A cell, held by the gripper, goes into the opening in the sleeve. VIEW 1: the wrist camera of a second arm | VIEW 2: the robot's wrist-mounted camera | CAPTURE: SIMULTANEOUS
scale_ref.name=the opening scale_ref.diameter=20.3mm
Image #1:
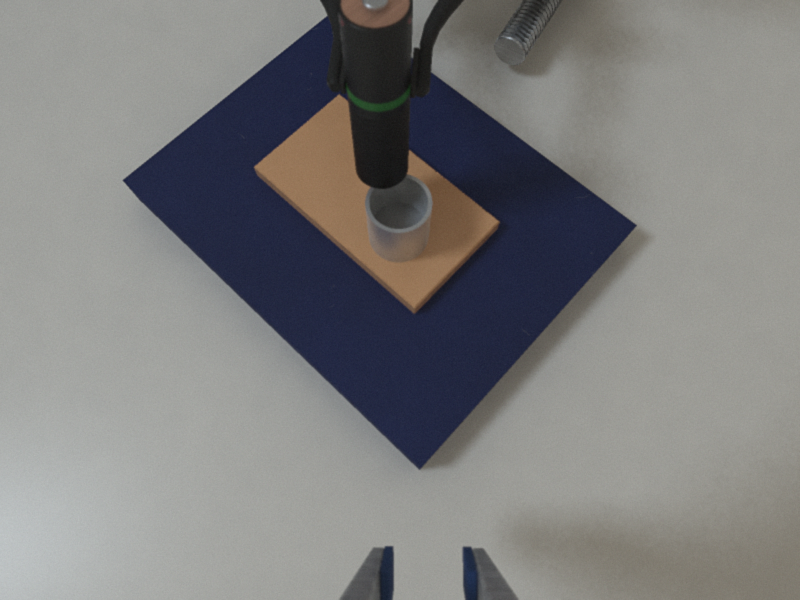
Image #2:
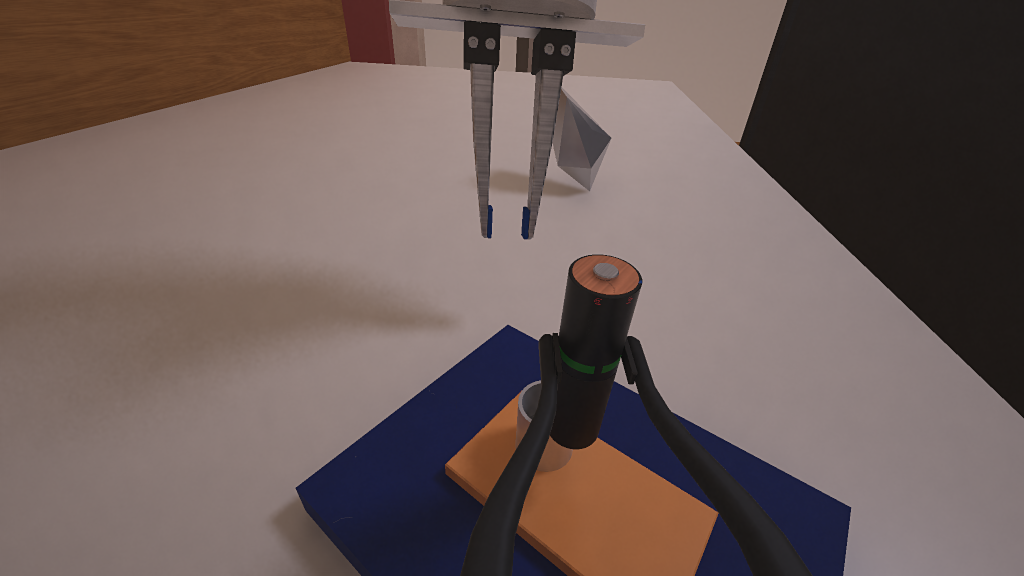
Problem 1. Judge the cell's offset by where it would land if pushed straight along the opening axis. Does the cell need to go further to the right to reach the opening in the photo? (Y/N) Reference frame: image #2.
N
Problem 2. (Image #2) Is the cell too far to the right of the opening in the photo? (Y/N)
Y
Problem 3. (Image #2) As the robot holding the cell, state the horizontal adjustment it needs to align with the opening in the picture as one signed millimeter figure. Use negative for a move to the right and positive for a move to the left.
+9 mm
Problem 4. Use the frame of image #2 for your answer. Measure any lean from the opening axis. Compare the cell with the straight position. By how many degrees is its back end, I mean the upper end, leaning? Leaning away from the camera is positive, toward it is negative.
-3.8°
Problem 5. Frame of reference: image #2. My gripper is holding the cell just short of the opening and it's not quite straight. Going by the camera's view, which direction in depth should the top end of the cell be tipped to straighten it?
Away from the camera
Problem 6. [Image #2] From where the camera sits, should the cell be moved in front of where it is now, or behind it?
behind
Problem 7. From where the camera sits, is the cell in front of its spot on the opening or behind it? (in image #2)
in front
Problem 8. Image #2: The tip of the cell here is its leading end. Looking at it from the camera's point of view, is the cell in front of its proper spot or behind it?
front
